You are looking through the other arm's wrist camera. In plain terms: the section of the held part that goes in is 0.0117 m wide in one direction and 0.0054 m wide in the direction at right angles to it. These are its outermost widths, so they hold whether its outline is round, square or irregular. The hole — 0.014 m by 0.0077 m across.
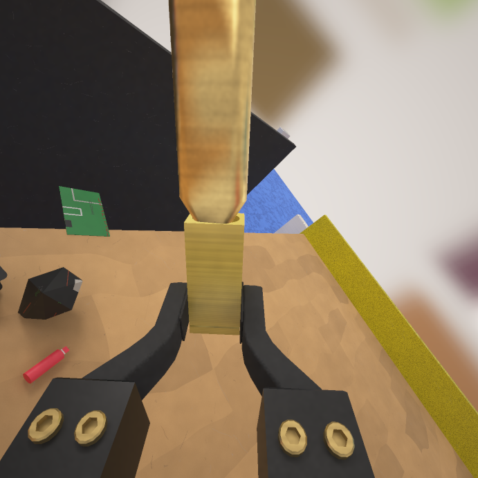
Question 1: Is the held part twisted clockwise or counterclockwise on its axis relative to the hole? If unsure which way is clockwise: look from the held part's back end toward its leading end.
Clockwise
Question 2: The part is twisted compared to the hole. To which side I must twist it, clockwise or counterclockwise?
Counterclockwise
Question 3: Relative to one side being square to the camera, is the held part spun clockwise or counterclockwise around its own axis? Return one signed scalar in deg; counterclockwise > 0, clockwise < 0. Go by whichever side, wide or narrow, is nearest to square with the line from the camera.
-14
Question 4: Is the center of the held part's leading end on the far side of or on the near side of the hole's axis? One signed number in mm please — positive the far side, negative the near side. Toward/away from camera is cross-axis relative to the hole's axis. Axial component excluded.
-27.2
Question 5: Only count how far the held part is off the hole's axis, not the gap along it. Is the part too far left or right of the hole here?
left
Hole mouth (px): x=216, y=217
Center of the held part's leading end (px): x=213, y=219
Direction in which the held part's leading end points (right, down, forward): [-0.03, 0.93, 0.37]
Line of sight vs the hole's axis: 71 deg
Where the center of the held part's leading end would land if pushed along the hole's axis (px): x=213, y=264
